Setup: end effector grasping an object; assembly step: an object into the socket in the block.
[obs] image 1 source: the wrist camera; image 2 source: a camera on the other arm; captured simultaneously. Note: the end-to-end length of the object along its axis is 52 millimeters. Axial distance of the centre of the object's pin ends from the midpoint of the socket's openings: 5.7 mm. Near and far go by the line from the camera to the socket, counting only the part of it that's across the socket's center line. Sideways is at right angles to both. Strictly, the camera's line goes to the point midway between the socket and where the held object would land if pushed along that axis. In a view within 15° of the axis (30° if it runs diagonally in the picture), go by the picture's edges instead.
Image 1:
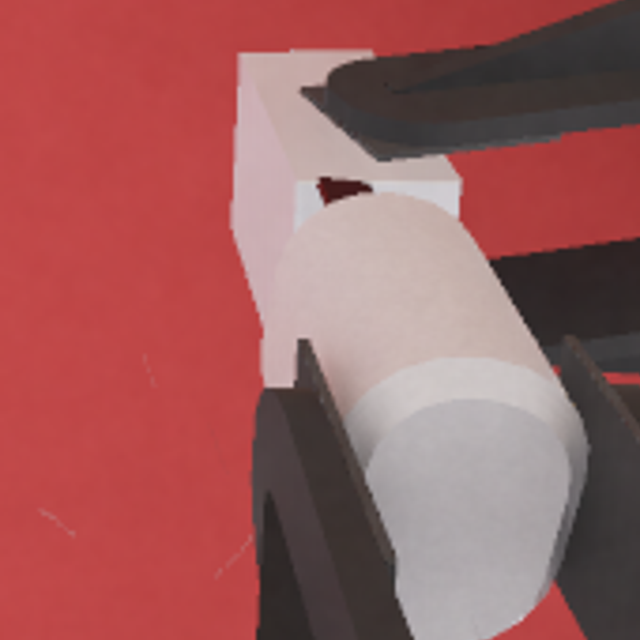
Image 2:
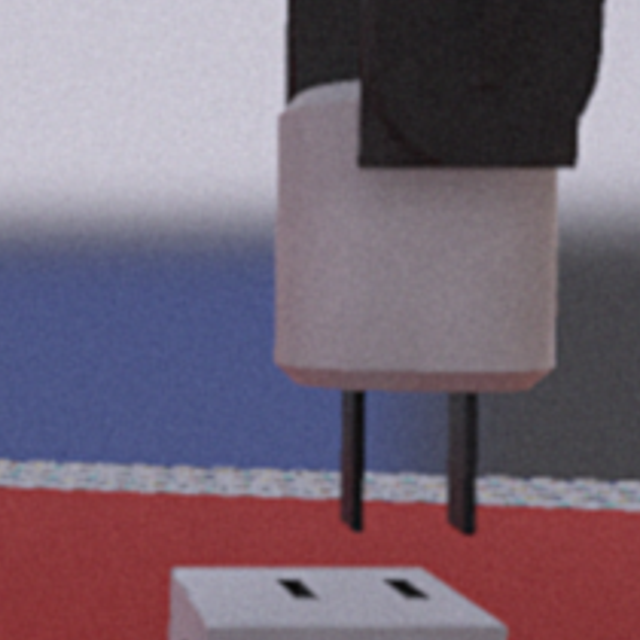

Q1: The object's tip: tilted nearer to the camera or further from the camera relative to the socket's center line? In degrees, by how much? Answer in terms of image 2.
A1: 1 deg nearer
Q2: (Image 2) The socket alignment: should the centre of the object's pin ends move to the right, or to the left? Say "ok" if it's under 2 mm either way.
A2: left
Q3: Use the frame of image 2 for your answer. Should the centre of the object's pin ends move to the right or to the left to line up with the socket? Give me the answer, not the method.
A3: left
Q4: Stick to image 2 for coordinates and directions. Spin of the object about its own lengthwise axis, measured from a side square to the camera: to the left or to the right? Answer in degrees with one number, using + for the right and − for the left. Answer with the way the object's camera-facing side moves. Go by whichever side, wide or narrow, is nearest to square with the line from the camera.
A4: 15
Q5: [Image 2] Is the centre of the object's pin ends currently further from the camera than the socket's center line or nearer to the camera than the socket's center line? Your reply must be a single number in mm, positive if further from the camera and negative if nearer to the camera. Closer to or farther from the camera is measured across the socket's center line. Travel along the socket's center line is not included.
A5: 8
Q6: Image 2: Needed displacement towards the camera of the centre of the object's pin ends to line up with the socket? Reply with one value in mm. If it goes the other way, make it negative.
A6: 8
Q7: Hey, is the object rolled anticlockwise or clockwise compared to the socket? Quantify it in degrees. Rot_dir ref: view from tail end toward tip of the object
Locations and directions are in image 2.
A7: 7 deg clockwise
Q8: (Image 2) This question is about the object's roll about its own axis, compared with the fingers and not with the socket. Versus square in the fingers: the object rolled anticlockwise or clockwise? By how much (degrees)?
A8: 7 deg clockwise
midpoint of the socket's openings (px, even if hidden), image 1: (356, 263)
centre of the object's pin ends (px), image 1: (332, 228)
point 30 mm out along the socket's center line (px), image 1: (424, 407)
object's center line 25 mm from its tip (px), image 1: (380, 344)
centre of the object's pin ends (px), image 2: (405, 529)
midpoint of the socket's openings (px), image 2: (350, 588)
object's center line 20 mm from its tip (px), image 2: (408, 364)
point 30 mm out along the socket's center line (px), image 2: (356, 331)
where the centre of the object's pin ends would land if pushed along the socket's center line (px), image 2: (404, 575)
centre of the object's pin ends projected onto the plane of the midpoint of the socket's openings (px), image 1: (322, 206)
